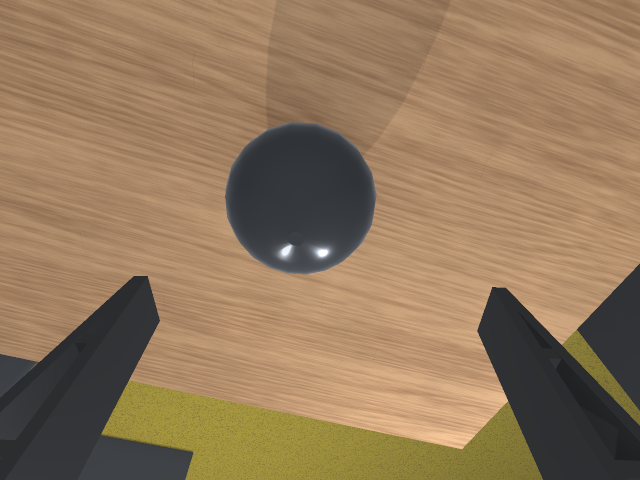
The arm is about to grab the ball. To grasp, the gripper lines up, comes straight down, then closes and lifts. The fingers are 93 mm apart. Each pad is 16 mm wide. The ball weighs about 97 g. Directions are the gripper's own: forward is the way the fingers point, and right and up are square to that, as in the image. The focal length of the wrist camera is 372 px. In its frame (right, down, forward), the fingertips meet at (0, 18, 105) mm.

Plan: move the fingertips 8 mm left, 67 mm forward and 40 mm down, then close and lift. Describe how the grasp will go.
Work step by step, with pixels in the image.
Open fingertips: (209, 269) and (398, 275)
Their height above the table: 41 mm
Way in: clear.
The fingers overlap it by 12 mm from their tips.
They meet a corner or a slope.
That's too steep for friction to hold.
Answer: It slips out as the fingers close.

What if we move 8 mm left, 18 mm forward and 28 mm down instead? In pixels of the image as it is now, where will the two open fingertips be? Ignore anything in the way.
(168, 324) and (425, 333)

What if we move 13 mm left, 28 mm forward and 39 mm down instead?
(169, 327) and (401, 334)

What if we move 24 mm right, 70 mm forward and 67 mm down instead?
(275, 309) and (449, 314)

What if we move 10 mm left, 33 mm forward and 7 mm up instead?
(158, 219) and (427, 227)
